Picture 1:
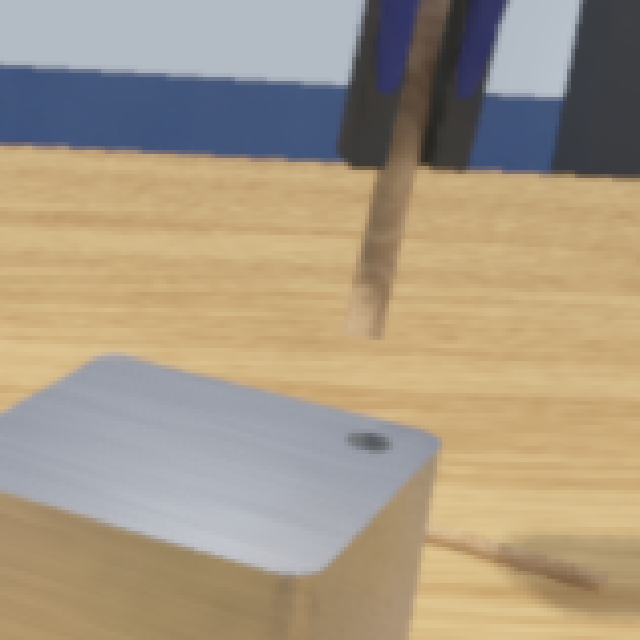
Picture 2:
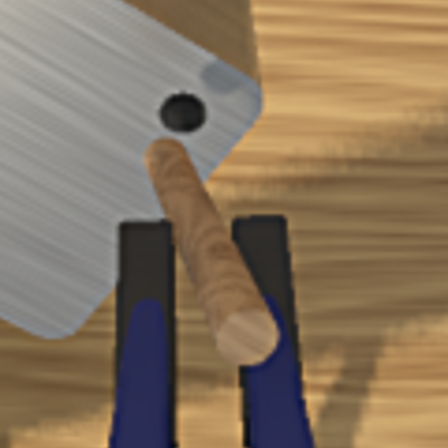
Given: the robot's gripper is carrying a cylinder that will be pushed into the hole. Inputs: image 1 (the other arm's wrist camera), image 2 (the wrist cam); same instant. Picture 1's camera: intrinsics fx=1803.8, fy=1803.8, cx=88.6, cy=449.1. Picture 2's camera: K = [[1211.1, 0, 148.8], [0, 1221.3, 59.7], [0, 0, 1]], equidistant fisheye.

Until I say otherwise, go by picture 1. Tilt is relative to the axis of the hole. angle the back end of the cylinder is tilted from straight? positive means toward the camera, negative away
-18°
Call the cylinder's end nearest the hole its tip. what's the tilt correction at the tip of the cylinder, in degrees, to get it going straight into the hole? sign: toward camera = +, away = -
-18°
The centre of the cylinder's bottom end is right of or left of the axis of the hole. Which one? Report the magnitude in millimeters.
3.4 mm left
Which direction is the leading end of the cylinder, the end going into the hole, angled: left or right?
left
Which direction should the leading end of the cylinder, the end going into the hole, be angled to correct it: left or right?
right
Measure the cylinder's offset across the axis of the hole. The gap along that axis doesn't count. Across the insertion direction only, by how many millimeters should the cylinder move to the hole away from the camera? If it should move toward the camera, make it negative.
-2.2 mm
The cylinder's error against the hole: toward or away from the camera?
Away
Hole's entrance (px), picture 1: [369, 441]
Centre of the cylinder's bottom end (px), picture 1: [361, 336]
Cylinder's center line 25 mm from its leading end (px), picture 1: [396, 172]
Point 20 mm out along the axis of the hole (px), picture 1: [388, 318]
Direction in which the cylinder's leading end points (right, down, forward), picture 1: [-0.19, 0.98, 0.10]
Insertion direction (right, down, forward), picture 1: [-0.08, 0.92, 0.39]
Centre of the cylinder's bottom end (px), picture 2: [165, 158]
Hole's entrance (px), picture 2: [183, 113]
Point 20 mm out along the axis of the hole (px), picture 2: [185, 196]
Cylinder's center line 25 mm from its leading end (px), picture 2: [197, 228]
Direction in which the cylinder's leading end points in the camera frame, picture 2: [-0.13, -0.24, 0.96]
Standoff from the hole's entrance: 15.8 mm
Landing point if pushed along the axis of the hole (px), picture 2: [165, 95]
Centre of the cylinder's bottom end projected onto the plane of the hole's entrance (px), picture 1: [347, 433]
